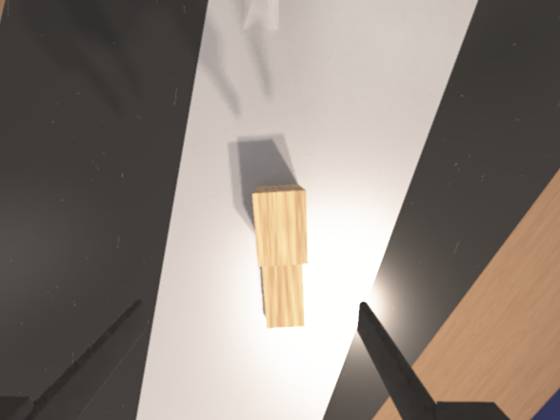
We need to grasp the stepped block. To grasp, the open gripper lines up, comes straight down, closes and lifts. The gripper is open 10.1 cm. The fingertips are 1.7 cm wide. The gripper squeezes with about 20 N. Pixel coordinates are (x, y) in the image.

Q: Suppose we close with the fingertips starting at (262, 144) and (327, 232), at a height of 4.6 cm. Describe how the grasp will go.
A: It slips out as the fingers close.
